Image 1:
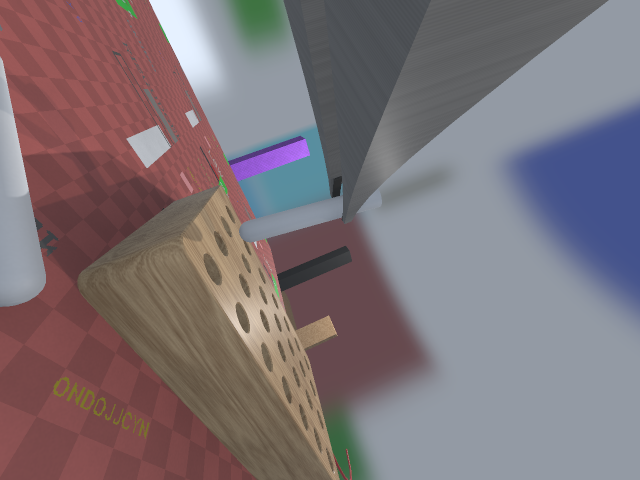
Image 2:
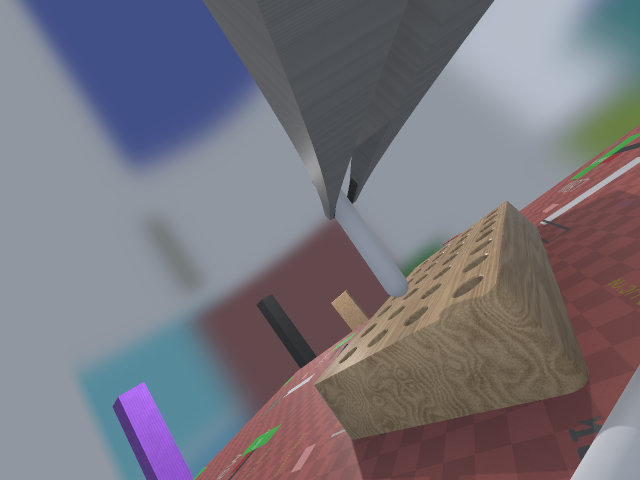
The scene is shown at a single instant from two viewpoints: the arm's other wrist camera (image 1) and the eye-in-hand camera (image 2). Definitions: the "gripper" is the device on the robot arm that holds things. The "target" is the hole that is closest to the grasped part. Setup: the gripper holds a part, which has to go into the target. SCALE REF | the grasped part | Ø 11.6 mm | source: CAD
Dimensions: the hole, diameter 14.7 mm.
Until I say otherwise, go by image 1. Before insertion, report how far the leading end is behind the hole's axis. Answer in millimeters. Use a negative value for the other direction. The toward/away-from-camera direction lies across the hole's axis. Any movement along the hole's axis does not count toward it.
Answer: -3.8
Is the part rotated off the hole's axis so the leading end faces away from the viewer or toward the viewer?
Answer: Away
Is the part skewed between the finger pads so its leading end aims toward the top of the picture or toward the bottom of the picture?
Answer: Up
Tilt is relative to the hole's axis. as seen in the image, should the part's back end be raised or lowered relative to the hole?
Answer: it should be raised.
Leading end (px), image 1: (240, 234)
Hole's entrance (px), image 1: (221, 243)
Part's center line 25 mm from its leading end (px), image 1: (285, 221)
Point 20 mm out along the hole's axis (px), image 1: (256, 229)
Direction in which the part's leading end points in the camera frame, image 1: [-0.96, 0.27, -0.09]
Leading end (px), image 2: (403, 295)
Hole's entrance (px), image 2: (415, 315)
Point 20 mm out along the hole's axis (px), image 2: (388, 283)
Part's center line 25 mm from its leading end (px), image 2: (373, 253)
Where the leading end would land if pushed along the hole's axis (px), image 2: (420, 314)
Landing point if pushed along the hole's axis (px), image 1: (218, 242)
